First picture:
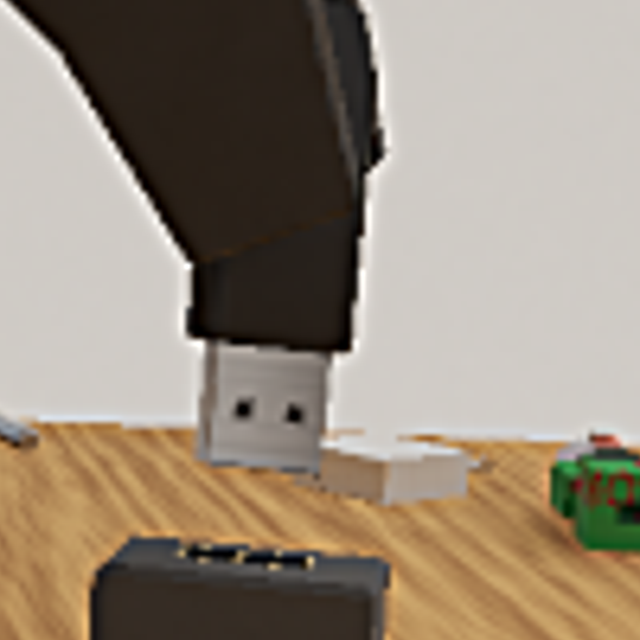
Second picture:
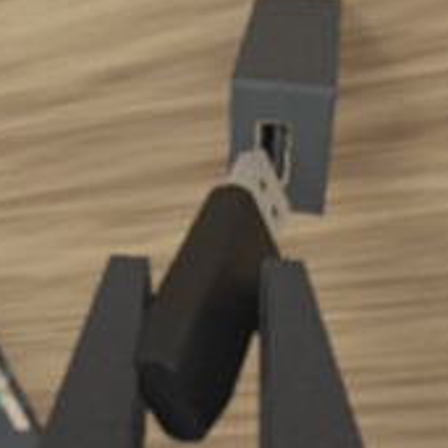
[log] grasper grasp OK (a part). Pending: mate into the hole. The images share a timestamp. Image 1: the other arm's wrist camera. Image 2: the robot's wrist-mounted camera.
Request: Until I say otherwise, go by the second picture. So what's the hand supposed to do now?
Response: Swing the part's tail end 9 degrees right, pivoting on its tip. Roll it 25 degrees clockwise, as seen from its tail end. Move the part 0.6 mm to the far side. Then push it straight in.
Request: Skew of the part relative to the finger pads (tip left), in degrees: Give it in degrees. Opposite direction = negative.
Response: -18
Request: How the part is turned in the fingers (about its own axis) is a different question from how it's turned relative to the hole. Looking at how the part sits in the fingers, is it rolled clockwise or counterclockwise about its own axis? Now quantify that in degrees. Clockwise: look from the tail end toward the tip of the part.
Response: 26 degrees counterclockwise
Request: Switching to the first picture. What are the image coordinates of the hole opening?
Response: (245, 557)
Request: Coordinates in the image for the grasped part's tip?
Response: (257, 469)
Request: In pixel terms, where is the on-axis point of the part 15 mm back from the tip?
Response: (271, 315)
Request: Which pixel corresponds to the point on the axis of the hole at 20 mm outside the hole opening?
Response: (258, 355)
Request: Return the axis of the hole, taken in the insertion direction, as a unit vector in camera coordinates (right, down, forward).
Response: [-0.07, 0.95, 0.29]
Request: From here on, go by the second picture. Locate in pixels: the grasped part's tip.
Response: (265, 180)
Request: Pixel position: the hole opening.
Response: (272, 153)
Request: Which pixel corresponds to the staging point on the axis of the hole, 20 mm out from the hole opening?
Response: (258, 228)
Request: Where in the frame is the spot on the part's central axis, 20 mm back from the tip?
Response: (230, 261)
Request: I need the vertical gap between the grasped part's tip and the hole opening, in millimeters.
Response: 8.8
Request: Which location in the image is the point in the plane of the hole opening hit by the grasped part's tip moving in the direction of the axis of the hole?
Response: (270, 150)
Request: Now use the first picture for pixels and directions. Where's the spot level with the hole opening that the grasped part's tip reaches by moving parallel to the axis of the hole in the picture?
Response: (252, 557)
